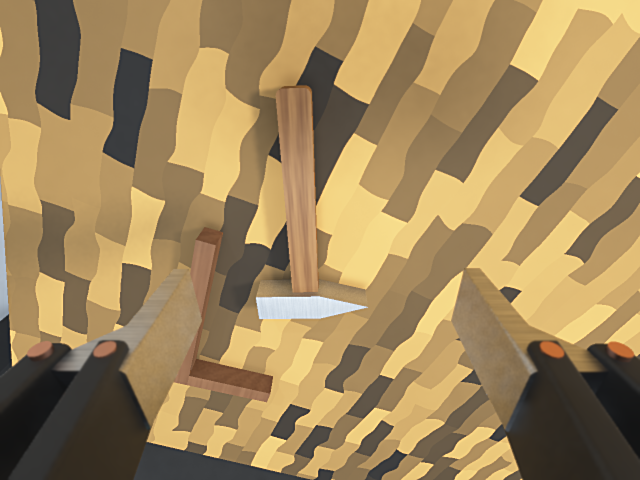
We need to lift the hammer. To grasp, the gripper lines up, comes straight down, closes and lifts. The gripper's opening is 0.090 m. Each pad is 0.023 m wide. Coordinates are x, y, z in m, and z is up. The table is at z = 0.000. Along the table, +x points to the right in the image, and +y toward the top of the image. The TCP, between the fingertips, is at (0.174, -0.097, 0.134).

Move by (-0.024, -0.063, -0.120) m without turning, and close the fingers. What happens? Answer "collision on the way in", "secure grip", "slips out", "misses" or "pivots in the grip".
secure grip

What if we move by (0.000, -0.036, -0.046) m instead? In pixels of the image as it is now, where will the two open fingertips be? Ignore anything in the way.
(238, 293) and (411, 292)

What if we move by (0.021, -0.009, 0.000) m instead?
(257, 315) and (510, 315)

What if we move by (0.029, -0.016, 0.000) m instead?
(281, 330) and (526, 330)

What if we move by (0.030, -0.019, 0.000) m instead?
(285, 336) and (527, 336)

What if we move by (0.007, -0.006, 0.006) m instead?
(212, 323) and (479, 323)

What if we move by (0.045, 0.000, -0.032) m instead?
(324, 249) and (536, 248)

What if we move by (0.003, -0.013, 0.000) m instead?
(209, 323) and (457, 323)

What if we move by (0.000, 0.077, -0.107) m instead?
(239, 46) and (414, 43)
